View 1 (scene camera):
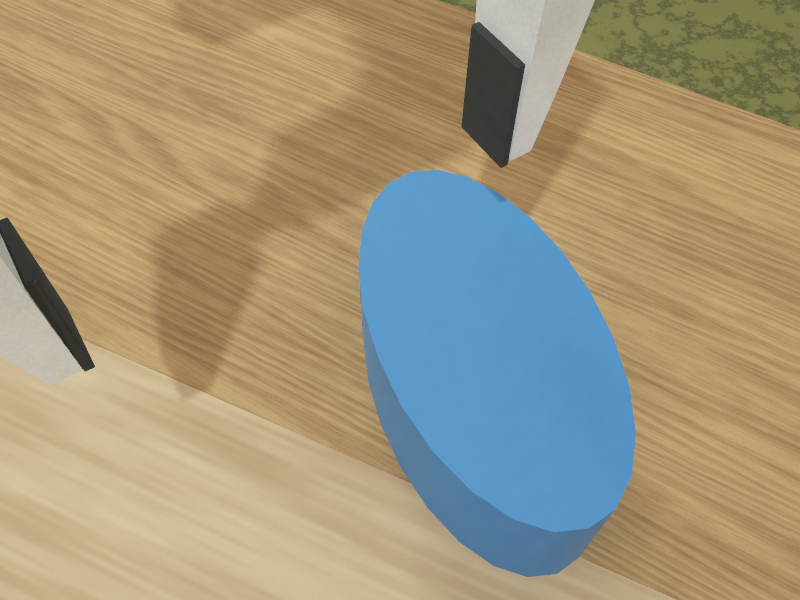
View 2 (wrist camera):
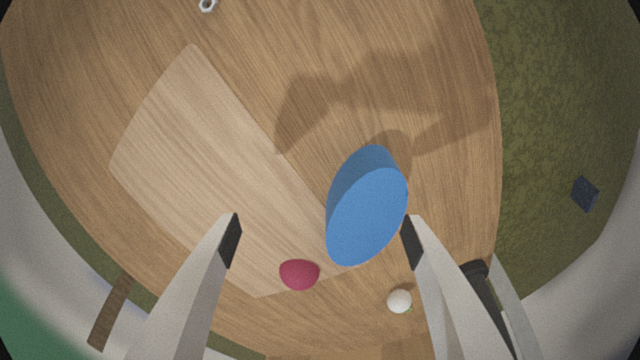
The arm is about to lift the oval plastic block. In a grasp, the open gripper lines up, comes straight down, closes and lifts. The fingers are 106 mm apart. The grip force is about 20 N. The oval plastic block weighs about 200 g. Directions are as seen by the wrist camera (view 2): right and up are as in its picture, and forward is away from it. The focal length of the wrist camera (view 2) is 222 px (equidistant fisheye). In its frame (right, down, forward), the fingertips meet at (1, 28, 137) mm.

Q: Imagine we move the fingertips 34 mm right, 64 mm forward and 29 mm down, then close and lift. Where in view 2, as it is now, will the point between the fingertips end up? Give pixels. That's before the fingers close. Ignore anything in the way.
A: (356, 240)

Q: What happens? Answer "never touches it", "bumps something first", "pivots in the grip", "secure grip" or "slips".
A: secure grip

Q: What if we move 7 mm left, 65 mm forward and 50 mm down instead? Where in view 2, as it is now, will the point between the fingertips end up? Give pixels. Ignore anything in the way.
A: (313, 262)

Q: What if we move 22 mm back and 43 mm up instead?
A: (321, 150)

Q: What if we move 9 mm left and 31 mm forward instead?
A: (309, 216)

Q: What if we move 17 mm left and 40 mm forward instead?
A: (299, 214)
